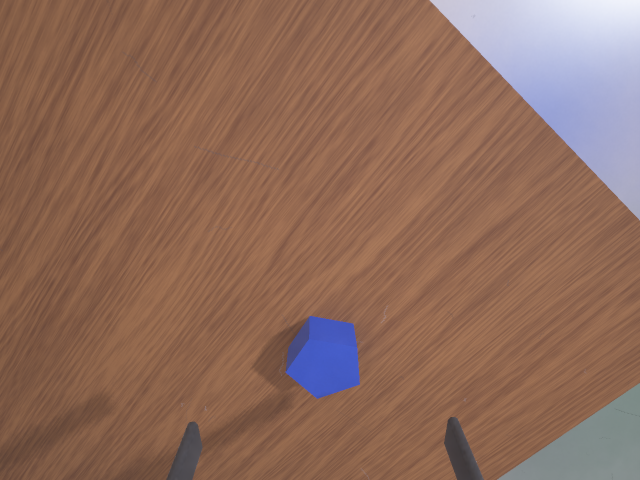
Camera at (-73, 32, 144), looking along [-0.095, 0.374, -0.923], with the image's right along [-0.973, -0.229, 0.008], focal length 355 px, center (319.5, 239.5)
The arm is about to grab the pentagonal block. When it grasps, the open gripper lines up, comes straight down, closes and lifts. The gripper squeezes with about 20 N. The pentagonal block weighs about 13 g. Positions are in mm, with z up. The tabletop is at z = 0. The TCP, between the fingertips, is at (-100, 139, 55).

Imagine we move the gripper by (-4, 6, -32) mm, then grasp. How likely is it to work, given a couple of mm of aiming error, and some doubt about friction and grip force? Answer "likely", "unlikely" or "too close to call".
unlikely

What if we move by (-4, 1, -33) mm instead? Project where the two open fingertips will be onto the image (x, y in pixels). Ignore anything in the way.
(231, 369) and (426, 365)

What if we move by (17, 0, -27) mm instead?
(179, 370) and (385, 367)

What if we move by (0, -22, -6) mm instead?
(213, 373) and (462, 368)
